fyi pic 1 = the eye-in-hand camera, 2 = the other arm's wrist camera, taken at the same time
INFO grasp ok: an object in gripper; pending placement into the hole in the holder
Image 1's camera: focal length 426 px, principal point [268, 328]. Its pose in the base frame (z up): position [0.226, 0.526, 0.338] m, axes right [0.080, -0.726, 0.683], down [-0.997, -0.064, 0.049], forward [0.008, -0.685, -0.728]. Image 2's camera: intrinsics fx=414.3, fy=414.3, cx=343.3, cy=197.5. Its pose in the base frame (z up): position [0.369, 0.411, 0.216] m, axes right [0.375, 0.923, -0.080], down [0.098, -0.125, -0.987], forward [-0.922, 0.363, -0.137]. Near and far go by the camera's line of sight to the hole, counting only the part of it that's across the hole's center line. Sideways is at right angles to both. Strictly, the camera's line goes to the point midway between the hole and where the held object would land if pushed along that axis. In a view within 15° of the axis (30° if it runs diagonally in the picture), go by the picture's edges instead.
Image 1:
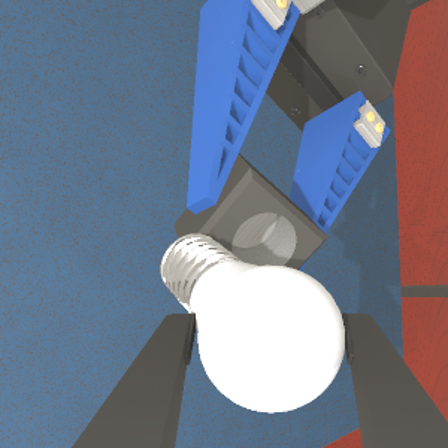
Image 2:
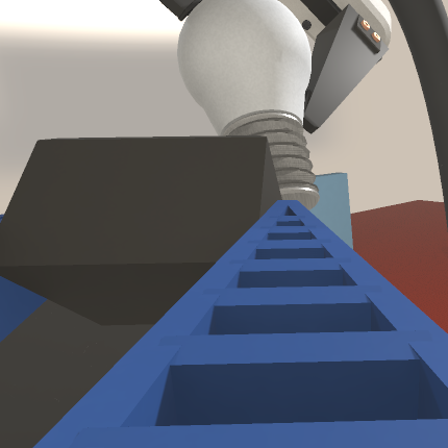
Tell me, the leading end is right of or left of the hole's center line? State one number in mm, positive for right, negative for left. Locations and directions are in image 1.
-29.2
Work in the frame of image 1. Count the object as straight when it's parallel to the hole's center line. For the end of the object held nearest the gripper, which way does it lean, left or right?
right
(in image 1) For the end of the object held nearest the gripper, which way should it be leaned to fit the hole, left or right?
left
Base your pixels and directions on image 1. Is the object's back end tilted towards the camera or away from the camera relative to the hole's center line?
away
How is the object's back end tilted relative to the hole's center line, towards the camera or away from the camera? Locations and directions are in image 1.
away
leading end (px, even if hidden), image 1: [190, 264]
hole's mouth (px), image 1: [264, 245]
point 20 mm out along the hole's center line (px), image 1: [280, 268]
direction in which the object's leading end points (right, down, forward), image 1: [-0.57, -0.51, 0.64]
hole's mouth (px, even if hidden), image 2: [180, 179]
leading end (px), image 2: [279, 209]
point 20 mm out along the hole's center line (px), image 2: [194, 117]
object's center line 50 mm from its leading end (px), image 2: [248, 70]
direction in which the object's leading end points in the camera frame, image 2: [0.25, 0.92, -0.31]
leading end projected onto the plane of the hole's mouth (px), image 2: [278, 220]
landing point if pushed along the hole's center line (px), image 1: [189, 259]
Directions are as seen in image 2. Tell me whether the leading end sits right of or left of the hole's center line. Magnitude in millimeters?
right, 26.3 mm
